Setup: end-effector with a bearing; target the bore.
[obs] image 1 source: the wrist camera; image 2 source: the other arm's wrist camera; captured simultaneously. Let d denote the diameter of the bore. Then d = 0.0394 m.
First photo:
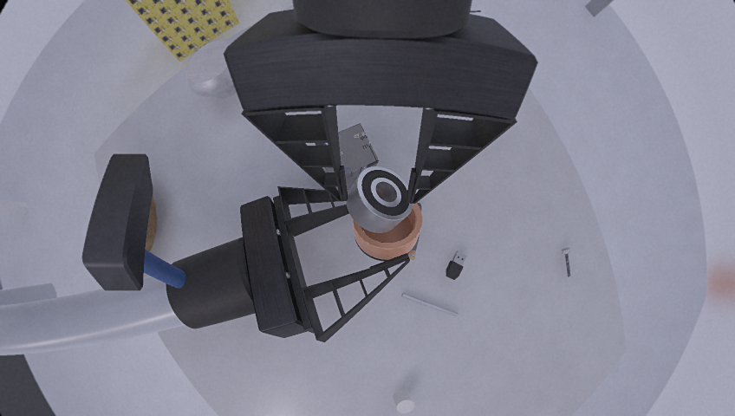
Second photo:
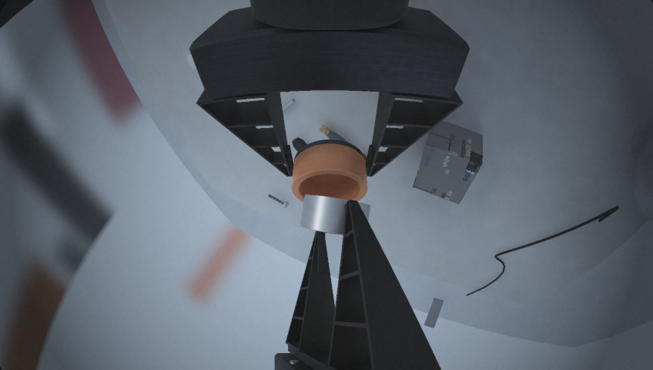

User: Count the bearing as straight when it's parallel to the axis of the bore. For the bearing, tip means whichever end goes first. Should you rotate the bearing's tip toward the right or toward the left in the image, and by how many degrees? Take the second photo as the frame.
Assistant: Toward the left, 10°
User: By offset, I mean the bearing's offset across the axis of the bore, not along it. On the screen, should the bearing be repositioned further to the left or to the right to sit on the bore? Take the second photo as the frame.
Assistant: It should be repositioned further to the left.
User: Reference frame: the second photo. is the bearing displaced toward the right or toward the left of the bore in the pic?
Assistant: toward the right
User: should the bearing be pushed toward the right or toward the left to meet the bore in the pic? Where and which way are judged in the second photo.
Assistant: toward the left
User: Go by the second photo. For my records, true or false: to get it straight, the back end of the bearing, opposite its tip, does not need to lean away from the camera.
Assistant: True
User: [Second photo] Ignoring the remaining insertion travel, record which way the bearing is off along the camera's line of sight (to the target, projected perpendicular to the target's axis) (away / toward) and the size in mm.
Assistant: Toward, 8.6 mm
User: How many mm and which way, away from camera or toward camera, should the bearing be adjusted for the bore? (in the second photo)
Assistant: 8.6 mm away from the camera.
